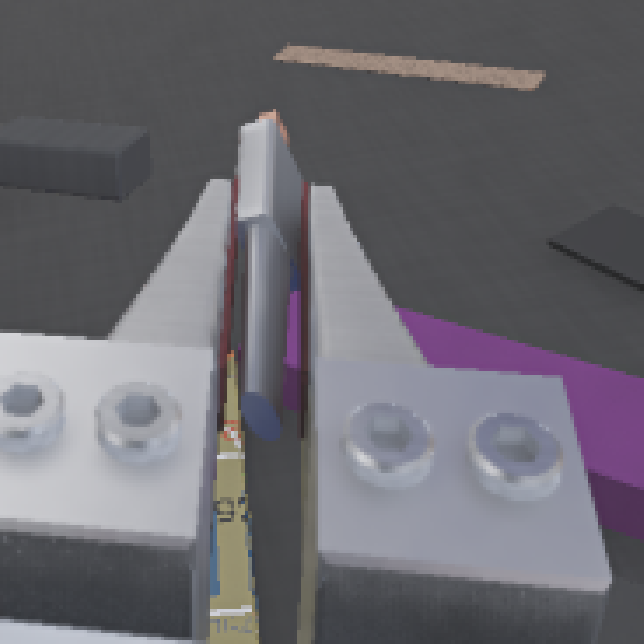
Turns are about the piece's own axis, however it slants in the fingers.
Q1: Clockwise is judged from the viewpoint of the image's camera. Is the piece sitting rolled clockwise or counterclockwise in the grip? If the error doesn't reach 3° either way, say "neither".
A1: counterclockwise
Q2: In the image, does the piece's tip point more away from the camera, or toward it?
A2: away
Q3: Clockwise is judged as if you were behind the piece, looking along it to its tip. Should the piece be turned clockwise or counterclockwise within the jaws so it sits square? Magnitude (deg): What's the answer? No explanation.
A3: clockwise, 23.5°
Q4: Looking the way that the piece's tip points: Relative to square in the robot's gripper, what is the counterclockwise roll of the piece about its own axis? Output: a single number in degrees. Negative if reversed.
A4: 23.5
